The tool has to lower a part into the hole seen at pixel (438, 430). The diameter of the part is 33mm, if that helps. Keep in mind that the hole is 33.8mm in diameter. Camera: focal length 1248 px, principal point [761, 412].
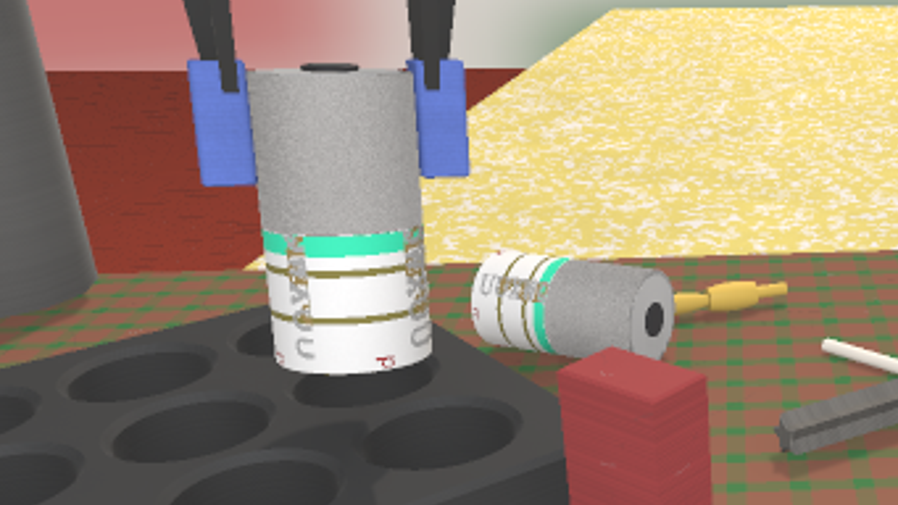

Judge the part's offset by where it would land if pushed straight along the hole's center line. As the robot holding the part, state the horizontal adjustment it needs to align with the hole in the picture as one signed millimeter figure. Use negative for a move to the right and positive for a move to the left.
-14.9 mm

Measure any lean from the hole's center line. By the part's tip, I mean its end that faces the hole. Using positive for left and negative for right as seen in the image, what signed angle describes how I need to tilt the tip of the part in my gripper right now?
-4°

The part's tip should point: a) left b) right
b

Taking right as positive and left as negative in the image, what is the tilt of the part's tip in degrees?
-4°

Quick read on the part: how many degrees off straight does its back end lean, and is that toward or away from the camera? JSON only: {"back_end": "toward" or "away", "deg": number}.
{"back_end": "away", "deg": 7}

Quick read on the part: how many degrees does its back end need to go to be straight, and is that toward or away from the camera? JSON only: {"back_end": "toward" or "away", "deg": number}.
{"back_end": "toward", "deg": 7}

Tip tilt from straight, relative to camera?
7° toward the camera.

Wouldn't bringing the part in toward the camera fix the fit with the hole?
Yes

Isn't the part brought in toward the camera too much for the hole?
No

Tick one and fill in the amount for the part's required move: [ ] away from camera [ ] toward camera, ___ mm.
Toward camera, 9.5 mm
